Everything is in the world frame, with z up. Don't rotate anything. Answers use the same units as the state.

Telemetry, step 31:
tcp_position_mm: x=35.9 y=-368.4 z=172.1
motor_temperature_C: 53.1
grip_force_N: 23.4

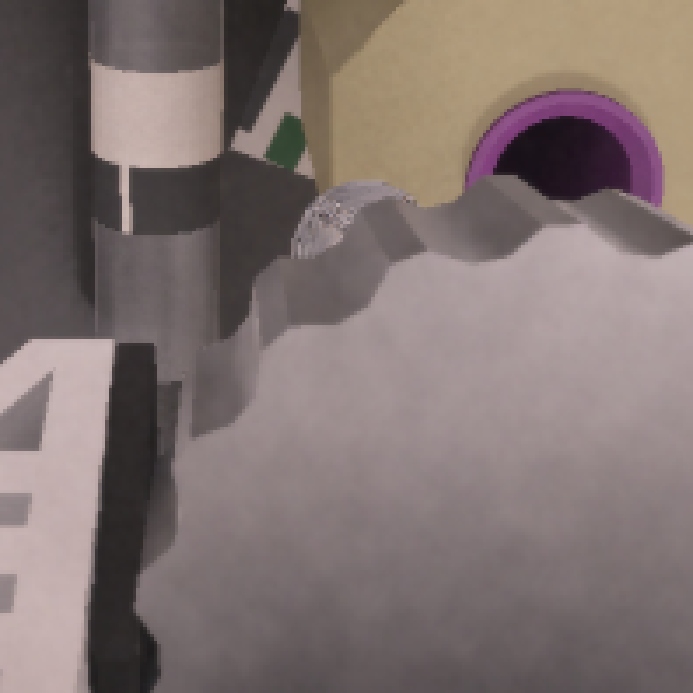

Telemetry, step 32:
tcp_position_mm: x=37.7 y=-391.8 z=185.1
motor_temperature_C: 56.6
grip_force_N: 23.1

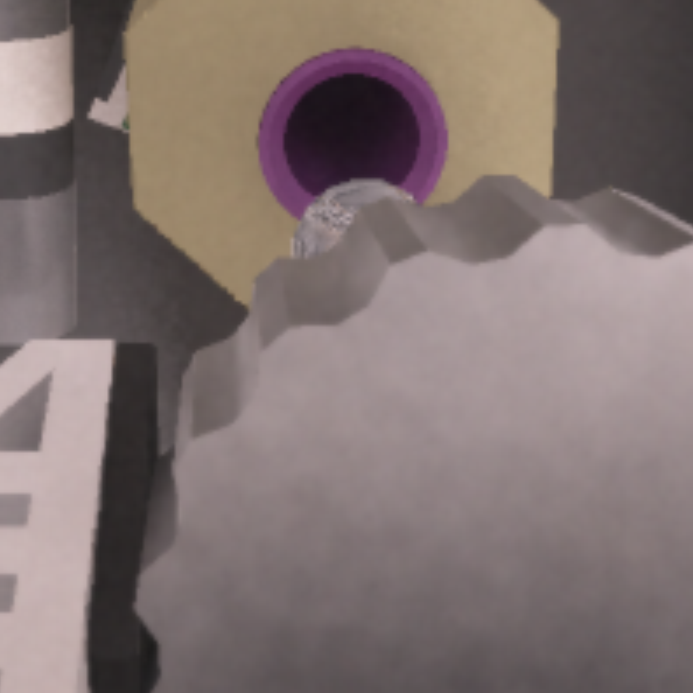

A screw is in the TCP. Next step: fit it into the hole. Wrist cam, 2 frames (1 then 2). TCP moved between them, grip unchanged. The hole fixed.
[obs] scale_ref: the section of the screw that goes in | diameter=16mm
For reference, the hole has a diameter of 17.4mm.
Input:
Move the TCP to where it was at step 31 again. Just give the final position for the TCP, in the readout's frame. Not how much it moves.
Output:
x=35.9 y=-368.4 z=172.1
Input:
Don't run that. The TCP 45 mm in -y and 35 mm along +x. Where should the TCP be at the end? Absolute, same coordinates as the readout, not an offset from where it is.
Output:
x=72.7 y=-436.8 z=185.1
